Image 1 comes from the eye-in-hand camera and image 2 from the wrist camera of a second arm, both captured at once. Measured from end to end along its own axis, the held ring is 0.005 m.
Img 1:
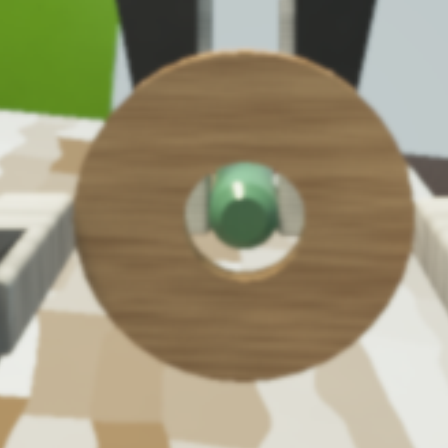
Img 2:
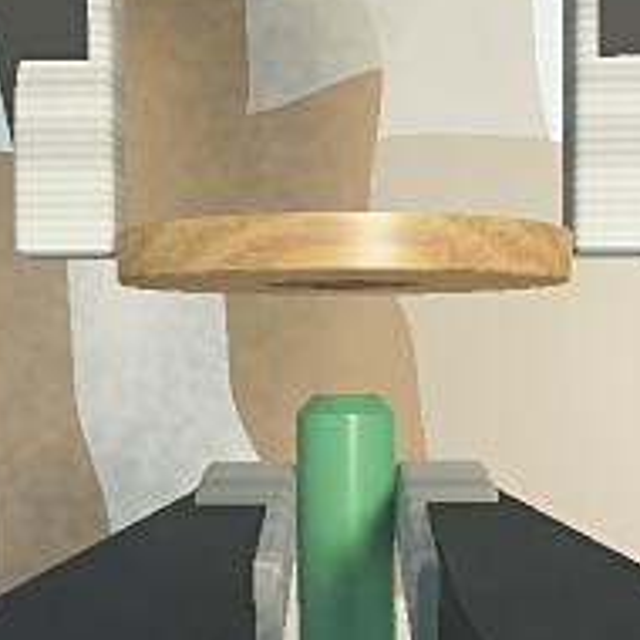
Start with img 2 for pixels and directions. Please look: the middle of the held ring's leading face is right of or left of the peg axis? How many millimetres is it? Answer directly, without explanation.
left, 0.2 mm
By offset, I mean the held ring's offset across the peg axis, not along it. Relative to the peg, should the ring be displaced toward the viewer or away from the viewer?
Away from the viewer
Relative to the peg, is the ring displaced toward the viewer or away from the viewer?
Toward the viewer
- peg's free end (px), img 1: (243,219)
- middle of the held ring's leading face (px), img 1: (244,214)
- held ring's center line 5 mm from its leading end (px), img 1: (244,222)
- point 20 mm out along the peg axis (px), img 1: (243,253)
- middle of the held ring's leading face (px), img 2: (343,284)
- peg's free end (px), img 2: (345,394)
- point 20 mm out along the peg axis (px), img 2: (345,215)
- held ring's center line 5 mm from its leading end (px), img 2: (343,238)
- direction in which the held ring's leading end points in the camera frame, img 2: [0.01, 1.00, 0.06]
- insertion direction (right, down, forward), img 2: [0.01, 1.00, 0.06]
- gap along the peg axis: 12.1 mm
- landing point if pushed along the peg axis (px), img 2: (344,395)
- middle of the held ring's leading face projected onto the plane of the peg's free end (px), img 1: (245,196)
